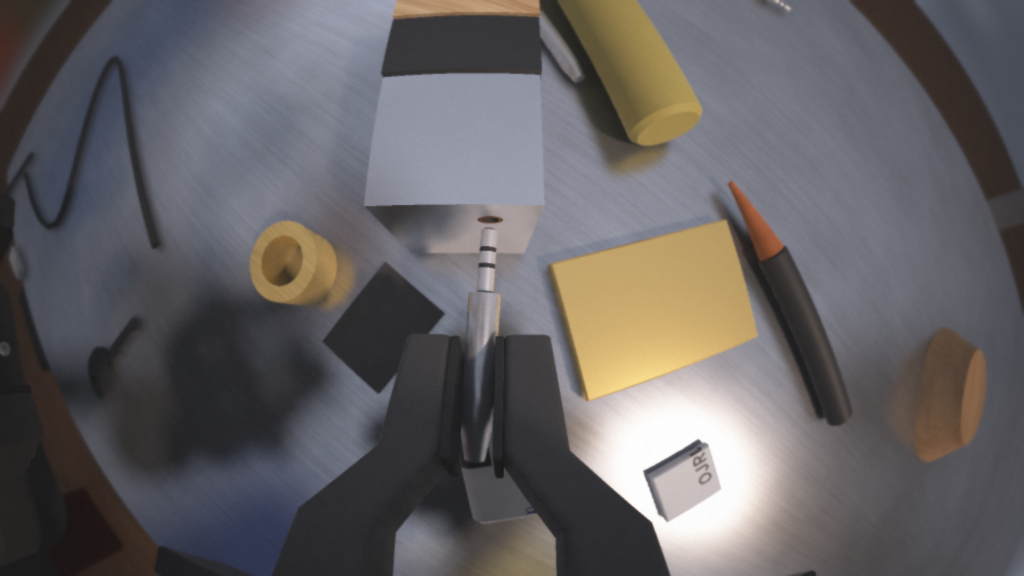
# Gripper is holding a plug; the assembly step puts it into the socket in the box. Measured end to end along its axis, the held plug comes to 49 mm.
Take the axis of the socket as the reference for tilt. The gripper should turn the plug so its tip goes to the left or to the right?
So the tip goes to the left.

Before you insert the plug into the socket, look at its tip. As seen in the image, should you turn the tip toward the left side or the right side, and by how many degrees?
The left side, 4 degrees

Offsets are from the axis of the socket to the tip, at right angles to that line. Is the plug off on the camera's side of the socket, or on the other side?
the other side

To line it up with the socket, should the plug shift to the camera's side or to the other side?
the camera's side

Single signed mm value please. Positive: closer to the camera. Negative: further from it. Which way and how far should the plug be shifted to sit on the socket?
2.2
